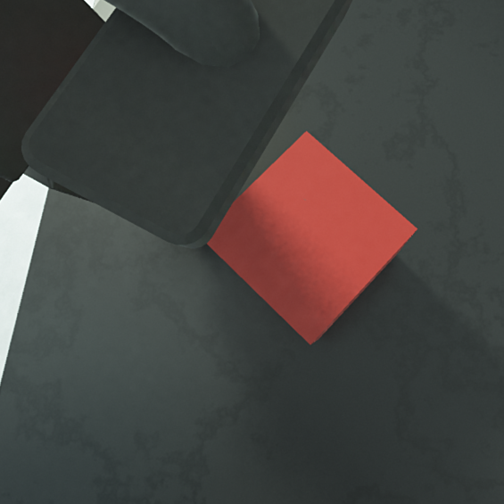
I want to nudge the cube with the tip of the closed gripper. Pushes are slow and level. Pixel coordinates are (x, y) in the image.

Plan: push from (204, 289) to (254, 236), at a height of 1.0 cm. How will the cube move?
It slides, and turns clockwise by about 20° (seen from above).
